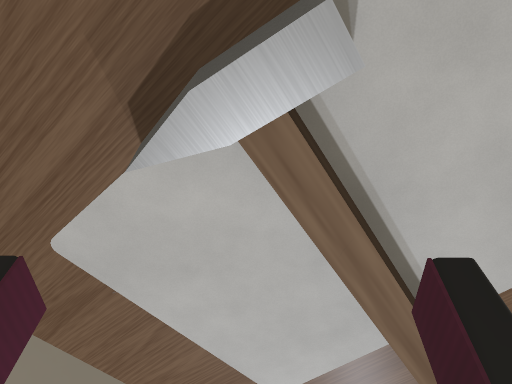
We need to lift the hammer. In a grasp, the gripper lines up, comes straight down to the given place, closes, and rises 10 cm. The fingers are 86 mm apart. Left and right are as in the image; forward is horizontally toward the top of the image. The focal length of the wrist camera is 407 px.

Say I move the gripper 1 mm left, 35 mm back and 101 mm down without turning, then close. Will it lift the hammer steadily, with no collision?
No.
